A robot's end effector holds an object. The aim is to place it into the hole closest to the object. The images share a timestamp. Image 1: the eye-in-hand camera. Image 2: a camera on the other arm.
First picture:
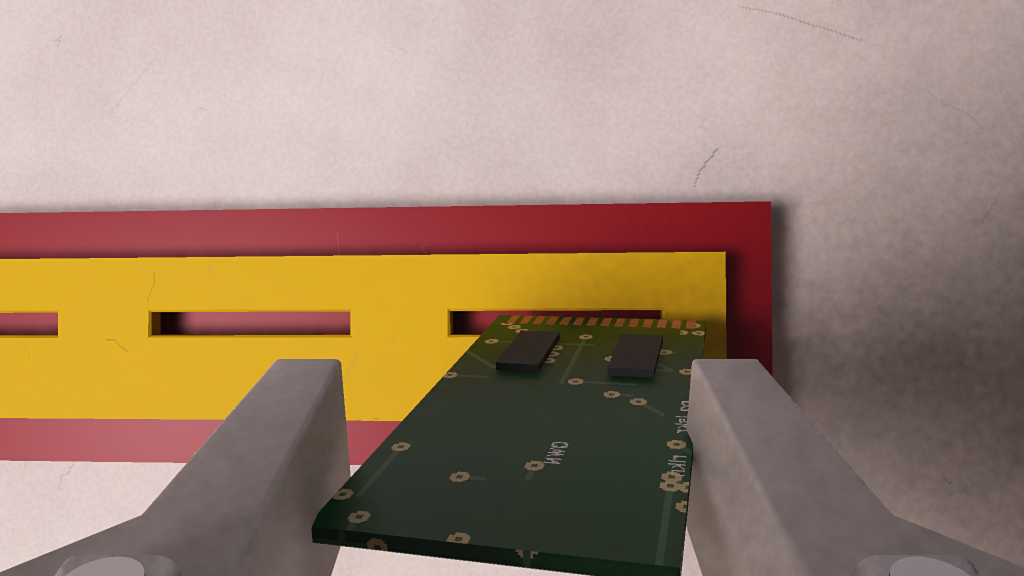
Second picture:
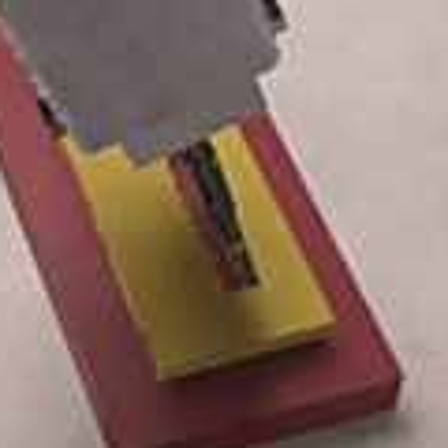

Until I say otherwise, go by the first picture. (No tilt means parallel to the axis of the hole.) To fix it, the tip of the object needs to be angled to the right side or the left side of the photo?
It needs to be angled to the left side.
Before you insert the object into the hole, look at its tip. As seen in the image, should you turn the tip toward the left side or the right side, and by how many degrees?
The left side, 11 degrees
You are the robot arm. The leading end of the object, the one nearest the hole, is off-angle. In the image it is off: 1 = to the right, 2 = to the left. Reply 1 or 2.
1
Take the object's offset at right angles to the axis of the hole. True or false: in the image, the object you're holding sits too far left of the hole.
False
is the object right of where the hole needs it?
yes
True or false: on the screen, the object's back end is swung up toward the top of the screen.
False
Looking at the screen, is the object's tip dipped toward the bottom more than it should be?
No
